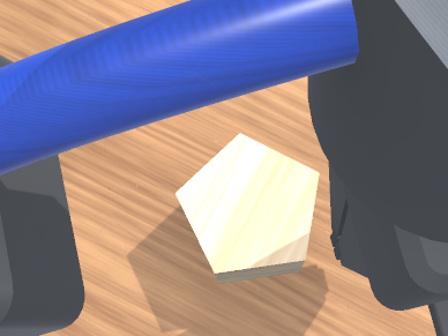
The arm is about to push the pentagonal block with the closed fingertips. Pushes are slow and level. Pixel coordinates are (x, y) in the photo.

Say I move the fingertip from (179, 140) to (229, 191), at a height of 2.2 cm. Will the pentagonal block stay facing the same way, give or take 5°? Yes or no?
Yes
